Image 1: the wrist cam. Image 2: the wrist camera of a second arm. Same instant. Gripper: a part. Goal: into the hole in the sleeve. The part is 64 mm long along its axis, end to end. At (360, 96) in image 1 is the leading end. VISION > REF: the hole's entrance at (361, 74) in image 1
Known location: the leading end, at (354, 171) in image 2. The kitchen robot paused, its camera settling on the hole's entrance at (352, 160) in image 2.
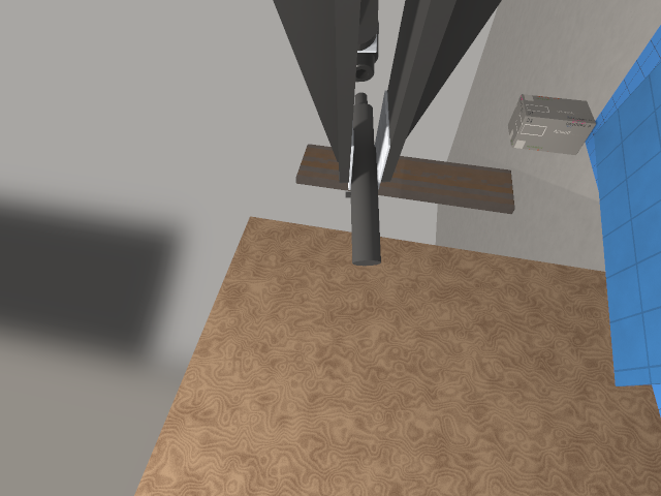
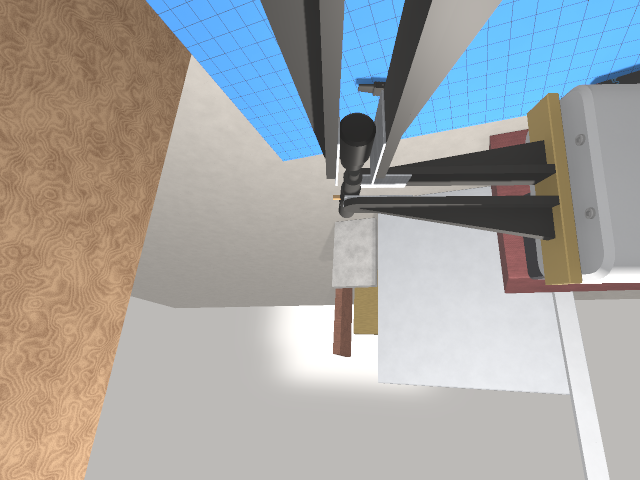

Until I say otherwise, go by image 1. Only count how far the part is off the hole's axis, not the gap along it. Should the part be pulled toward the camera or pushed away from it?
pushed
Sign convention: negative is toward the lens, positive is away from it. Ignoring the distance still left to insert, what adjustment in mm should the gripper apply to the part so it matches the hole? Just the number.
1.4
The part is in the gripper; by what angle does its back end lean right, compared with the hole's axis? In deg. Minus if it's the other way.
+3
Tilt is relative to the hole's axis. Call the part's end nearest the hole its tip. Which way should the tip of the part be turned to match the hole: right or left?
Right
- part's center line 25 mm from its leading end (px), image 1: (363, 156)
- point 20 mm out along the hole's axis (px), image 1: (360, 120)
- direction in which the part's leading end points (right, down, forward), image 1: [-0.01, -0.97, 0.23]
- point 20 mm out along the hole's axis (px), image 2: (349, 179)
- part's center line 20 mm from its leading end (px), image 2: (351, 186)
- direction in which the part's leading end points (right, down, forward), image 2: [-0.02, -0.18, -0.98]
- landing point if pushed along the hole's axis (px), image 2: (356, 160)
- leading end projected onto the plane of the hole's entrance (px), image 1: (361, 71)
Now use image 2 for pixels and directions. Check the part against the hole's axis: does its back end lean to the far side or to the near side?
far side
